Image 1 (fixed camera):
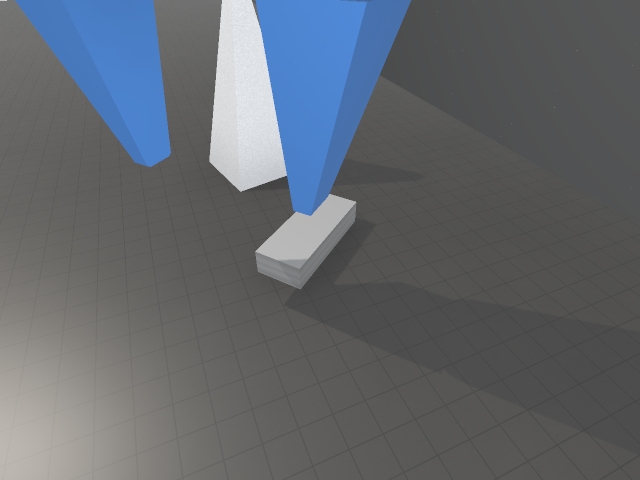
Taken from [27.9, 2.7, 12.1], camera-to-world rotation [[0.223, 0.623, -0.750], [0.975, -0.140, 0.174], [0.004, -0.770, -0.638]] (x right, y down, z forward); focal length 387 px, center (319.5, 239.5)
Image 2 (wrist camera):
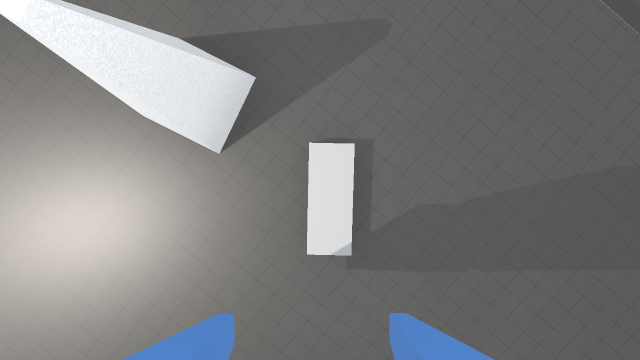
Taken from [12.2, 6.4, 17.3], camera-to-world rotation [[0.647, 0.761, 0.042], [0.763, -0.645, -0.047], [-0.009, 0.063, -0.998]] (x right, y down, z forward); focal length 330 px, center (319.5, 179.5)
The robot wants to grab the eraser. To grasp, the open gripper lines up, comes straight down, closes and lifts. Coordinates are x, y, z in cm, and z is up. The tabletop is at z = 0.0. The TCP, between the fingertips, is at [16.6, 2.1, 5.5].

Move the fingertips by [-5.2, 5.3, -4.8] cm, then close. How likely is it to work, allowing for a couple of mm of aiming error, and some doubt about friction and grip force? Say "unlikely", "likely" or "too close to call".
too close to call

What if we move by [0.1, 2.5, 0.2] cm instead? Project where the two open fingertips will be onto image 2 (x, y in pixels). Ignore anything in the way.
[287, 287] and [446, 286]

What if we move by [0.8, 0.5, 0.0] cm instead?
[259, 335] and [414, 334]
